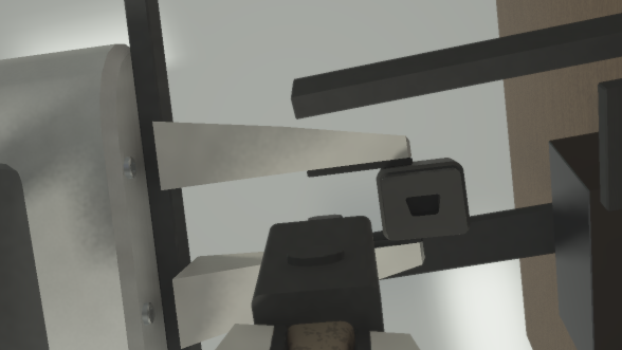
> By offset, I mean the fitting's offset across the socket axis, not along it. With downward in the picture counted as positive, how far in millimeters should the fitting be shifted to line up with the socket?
-3 mm
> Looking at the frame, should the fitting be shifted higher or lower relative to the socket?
Higher
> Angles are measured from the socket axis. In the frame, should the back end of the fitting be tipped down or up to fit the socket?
up
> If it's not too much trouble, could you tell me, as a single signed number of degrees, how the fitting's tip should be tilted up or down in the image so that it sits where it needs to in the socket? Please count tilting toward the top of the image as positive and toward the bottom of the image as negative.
-14°
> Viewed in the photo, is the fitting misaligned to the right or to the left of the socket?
Left
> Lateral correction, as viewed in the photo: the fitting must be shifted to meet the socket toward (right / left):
Right
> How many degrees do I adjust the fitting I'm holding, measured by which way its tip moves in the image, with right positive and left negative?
6°
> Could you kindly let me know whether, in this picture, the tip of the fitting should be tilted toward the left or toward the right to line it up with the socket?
The tip should be tilted toward the right.
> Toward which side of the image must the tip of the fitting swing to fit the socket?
Right
